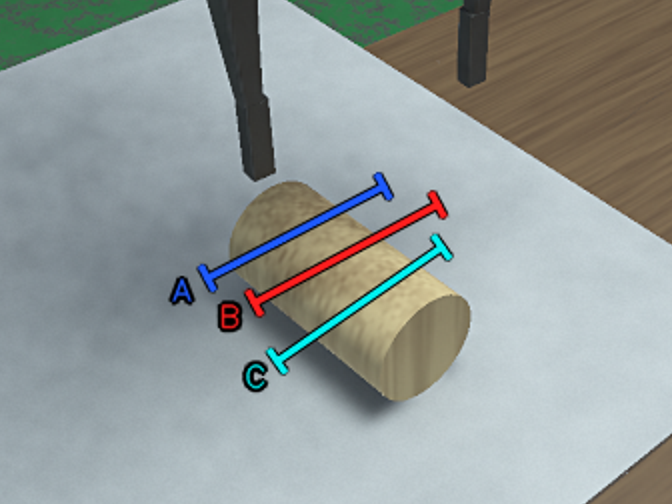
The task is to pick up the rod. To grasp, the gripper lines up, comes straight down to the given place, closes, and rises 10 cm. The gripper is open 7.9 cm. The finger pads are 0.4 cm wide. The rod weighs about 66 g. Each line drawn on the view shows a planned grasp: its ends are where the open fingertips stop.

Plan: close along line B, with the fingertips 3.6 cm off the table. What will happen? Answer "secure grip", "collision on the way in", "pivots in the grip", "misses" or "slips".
slips
